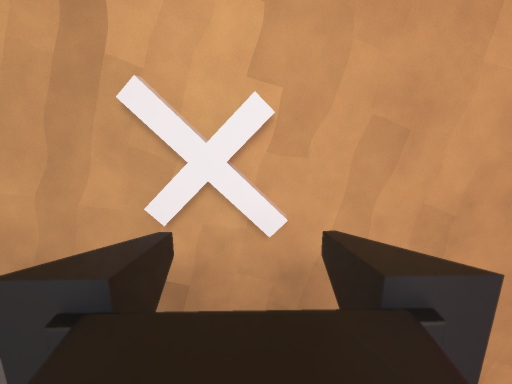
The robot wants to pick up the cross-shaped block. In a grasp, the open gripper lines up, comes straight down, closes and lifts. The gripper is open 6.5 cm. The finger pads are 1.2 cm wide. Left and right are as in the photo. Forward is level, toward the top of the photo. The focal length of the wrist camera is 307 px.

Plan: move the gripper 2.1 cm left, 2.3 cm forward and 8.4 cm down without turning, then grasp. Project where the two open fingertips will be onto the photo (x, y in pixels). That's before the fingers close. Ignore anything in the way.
(167, 159) and (263, 159)

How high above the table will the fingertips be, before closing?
0.5 cm

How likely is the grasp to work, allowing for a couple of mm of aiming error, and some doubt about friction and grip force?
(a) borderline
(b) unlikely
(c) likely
c
